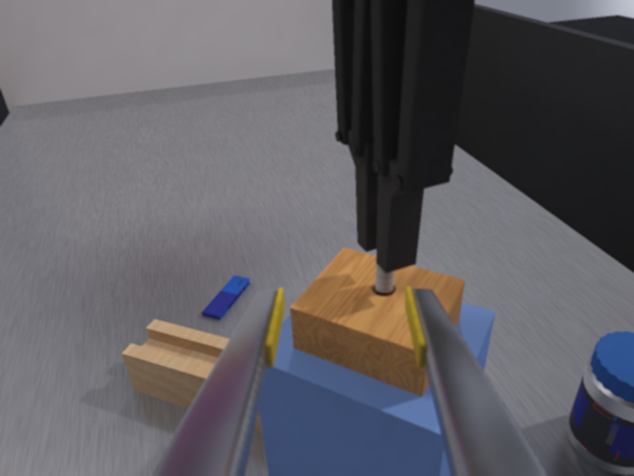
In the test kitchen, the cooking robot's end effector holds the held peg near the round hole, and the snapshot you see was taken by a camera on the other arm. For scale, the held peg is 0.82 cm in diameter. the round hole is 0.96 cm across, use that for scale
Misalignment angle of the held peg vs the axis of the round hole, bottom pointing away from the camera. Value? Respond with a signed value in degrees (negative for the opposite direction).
-5.3
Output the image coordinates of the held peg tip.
(384, 287)
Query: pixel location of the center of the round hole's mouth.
(383, 288)
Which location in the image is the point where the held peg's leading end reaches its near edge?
(384, 292)
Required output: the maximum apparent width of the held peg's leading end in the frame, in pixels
18 px
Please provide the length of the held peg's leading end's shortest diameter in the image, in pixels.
10 px
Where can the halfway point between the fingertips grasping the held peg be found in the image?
(385, 252)
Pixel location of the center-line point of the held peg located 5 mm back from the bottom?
(384, 278)
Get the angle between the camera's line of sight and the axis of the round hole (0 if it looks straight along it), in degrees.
52.1°
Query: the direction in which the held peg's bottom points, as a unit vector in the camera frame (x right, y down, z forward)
[0.02, 0.89, 0.46]
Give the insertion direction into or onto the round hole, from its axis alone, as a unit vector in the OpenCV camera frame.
[0.04, 0.84, 0.53]
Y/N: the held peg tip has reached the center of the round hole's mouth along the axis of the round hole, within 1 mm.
Yes
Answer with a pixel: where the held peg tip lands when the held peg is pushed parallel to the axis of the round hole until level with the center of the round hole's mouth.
(384, 288)
